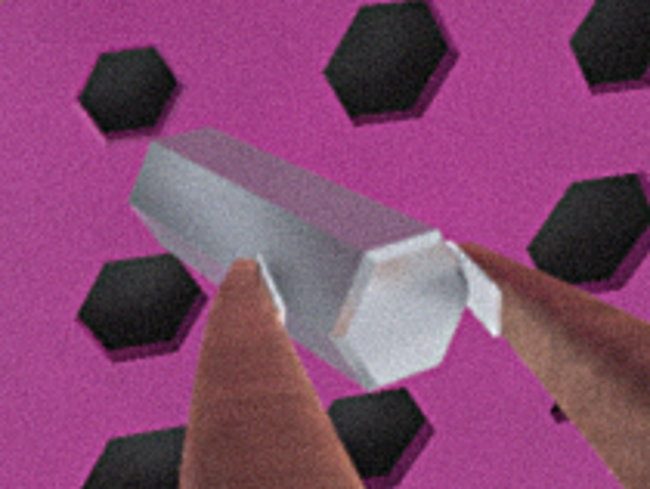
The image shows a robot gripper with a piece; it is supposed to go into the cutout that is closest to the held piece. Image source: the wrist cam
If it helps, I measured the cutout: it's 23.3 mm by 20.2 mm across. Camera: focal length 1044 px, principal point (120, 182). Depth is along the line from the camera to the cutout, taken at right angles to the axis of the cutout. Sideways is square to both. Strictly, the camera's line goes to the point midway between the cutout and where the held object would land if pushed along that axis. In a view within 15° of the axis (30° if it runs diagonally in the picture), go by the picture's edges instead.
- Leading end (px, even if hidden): (182, 184)
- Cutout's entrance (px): (131, 96)
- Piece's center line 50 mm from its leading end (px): (360, 287)
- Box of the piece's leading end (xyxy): [134, 133, 228, 234]
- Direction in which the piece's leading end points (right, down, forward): [-0.42, -0.27, 0.86]
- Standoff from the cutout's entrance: 43.6 mm
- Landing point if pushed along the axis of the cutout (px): (130, 96)

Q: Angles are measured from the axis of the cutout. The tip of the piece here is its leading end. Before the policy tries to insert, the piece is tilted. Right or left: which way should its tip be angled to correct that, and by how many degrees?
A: Right, 16 degrees

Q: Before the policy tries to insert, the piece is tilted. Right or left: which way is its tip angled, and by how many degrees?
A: Left, 16 degrees

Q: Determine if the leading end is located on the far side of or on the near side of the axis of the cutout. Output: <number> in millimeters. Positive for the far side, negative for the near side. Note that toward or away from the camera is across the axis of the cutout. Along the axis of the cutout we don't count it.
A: +0.1
